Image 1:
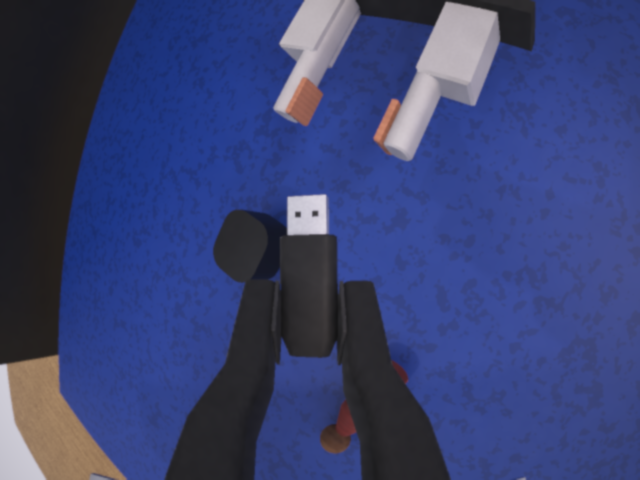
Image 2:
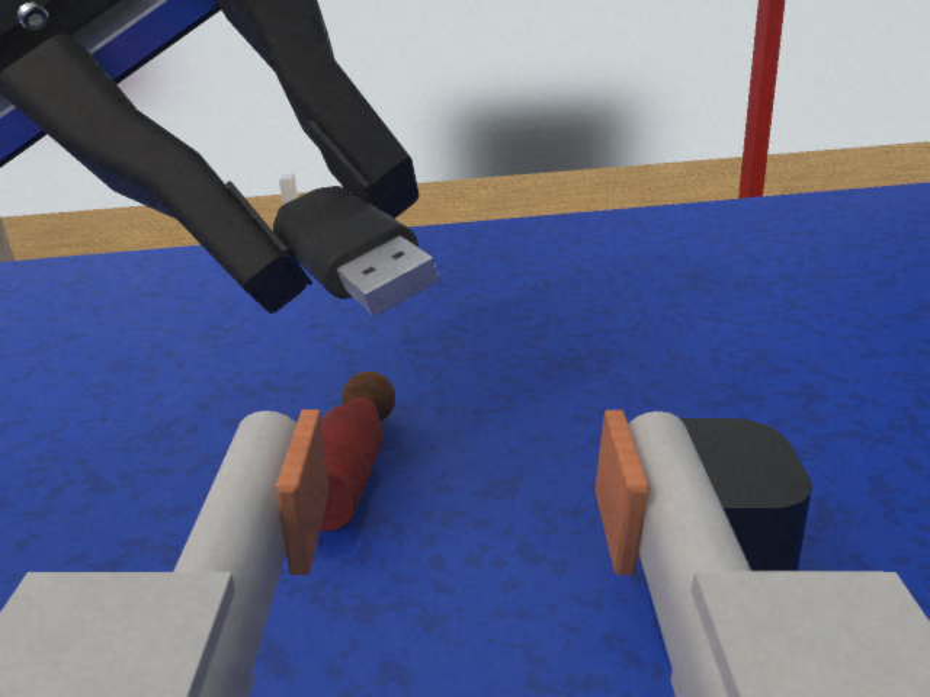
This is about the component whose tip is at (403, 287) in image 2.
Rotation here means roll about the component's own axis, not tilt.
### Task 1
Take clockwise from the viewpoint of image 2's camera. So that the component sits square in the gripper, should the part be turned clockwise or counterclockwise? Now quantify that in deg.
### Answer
Counterclockwise, 12 deg
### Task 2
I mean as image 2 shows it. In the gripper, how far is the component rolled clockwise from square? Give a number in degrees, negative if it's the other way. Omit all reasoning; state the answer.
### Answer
12
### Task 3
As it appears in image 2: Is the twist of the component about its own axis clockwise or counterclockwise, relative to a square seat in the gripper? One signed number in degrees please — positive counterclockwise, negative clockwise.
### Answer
-12
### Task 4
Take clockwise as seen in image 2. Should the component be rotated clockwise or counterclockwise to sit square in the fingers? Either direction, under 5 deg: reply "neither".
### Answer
Counterclockwise
